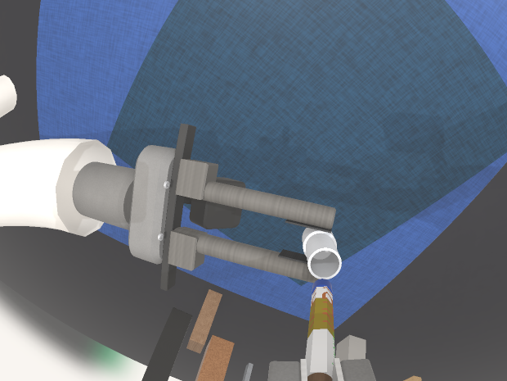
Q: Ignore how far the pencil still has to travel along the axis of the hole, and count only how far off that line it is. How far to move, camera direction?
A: 11 mm toward the camera.
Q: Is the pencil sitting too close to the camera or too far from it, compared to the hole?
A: Too far
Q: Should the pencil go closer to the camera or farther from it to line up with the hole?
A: Closer
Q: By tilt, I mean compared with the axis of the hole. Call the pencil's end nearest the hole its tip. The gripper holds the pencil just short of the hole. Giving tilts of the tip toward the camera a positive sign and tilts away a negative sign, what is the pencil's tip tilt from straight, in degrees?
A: -3°
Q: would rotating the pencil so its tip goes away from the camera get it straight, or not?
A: no
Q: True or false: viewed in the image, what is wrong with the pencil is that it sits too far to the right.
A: False
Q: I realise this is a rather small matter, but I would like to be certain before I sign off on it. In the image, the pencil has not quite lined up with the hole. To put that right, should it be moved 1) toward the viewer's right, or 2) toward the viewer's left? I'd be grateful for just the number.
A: 1
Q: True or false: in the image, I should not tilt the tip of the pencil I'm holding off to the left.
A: False
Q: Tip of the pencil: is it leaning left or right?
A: Right.
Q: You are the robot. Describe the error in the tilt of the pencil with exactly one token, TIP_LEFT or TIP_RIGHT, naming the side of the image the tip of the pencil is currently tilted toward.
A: TIP_RIGHT
